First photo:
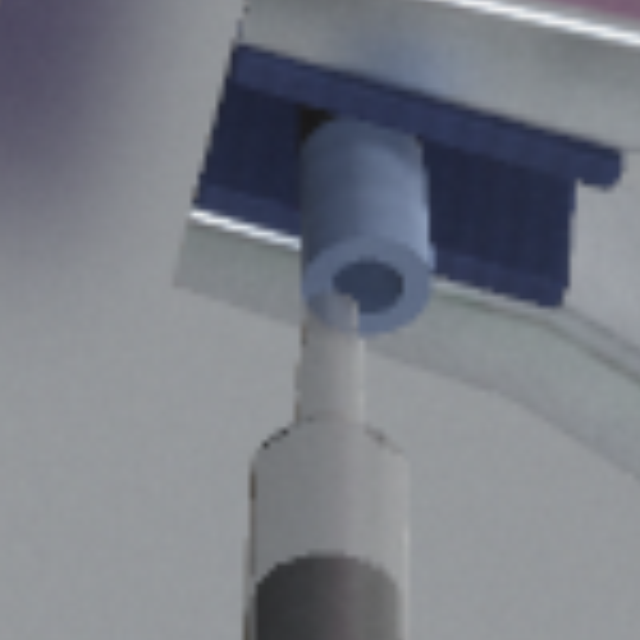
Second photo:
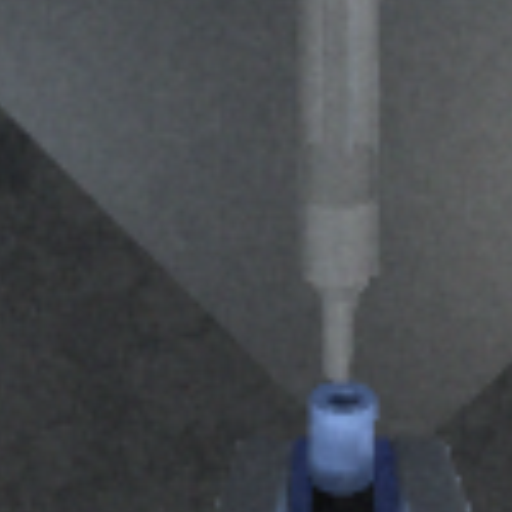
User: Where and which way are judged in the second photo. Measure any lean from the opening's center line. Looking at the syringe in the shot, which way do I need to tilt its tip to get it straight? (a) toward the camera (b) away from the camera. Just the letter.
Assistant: b

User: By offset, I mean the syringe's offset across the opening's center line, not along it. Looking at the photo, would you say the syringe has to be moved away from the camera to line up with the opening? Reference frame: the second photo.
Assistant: No

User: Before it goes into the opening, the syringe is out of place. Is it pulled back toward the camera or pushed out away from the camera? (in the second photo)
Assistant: Pushed out

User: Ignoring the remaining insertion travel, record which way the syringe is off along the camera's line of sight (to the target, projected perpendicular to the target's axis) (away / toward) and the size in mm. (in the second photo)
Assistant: Away, 2.2 mm
